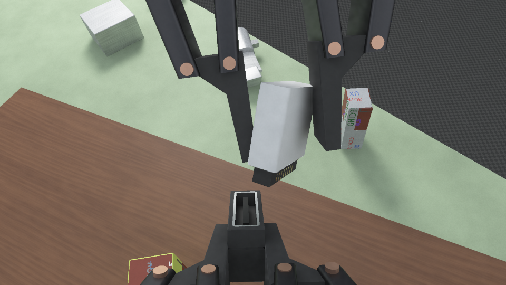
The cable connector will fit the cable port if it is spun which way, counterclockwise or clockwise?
counterclockwise
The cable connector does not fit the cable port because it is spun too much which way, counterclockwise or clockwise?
clockwise
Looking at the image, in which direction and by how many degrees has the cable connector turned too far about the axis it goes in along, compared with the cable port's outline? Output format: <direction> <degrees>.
clockwise 29
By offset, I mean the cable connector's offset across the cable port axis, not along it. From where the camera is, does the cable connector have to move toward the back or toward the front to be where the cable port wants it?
front
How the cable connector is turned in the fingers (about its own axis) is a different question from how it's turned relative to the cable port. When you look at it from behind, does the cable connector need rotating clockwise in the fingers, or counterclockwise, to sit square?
counterclockwise
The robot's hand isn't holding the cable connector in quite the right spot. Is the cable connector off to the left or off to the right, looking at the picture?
It's off to the right.
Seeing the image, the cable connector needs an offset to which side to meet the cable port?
The left
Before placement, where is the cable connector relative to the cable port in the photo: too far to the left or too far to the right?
It's too far to the right.
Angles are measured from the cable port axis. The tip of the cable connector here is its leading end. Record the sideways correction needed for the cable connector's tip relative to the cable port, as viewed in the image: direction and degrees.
Right, 9°
